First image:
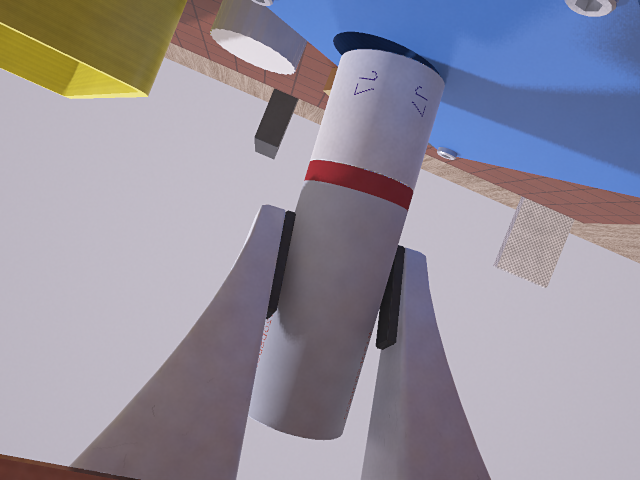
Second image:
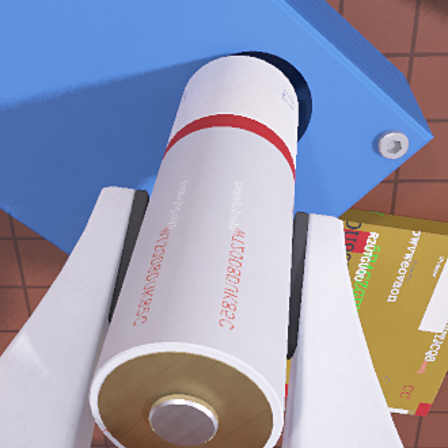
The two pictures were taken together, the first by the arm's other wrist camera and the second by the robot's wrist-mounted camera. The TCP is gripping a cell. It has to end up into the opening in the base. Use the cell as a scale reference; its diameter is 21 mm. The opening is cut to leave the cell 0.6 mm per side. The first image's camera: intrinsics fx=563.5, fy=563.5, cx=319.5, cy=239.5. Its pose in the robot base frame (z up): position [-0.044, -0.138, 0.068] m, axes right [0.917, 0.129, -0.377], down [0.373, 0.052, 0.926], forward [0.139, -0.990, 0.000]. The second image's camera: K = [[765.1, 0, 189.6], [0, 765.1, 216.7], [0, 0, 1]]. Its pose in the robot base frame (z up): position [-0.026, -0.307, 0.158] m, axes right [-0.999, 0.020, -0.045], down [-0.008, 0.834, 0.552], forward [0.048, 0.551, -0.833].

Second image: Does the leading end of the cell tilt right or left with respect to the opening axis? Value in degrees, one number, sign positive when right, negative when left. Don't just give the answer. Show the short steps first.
Leading end at (239, 109)
50 mm back along its center line: (206, 292)
If it were straight, that would be at (243, 281)
The difference has a component of 37.2 px left
At about 7.9 px/mm, that's 37.2 / 7.9 = 4.7 mm
Its rear end leans asin(4.7 / 50) = 5° that way, so its leading end points right
Answer: 5

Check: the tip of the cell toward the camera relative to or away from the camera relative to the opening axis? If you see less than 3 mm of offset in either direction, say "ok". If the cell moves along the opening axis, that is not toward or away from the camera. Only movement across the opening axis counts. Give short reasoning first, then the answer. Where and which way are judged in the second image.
The second image: leading end at (239, 109), opening at (250, 109)
The first image: leading end at (392, 72), opening at (386, 61)
Let g be the gap along the axis, d the offset away from the second image's camera, and s the offset to the right in the second image
s ≈ -2.0 mm
In the second image it looks -0.2 mm out along the axis: 0.43 g + 0.9 d + 0.01 s = -0.2
In the first image it looks 1.3 mm out along the axis: 0.95 g - 0.32 d - 0.02 s = 1.3
Solving: g = 1.1 mm, d = -0.7 mm
Answer: ok

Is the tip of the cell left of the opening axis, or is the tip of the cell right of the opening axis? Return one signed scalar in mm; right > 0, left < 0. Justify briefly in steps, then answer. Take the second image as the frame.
Leading end at (239, 109), opening at (250, 109)
Gap along the axis ≈ 1.1 mm
Pushed straight in, it lands at (239, 106)
Its miss has a component of 11.0 px left
Scale that way ≈ 5.53 px/mm
Offset = 11.0 / 5.53 = 2.0 mm
Answer: -2.0

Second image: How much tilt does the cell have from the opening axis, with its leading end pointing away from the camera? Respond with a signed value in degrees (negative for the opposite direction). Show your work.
Leading end at (239, 109)
50 mm back along its center line: (206, 292)
If it were straight, that would be at (243, 281)
The difference has a component of 10.4 px away from the camera
At about 6.2 px/mm, that's 10.4 / 6.2 = 1.7 mm
Its rear end leans asin(1.7 / 50) = 2° that way, so its leading end points toward the camera
Answer: -2
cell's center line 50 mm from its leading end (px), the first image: (319, 317)
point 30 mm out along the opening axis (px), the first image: (327, 205)
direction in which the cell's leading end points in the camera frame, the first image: [0.29, -0.96, 0.03]
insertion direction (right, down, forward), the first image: [0.38, -0.93, 0.00]
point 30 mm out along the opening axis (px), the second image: (254, 197)
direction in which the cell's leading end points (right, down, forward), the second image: [0.14, -0.58, 0.80]
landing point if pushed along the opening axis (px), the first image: (394, 67)

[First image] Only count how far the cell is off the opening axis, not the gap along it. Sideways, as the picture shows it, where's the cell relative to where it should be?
Too far right

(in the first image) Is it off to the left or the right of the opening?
right

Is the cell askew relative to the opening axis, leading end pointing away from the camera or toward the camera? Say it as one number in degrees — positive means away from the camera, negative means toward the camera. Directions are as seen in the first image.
1

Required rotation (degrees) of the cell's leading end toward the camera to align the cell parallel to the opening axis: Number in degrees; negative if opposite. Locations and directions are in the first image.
1
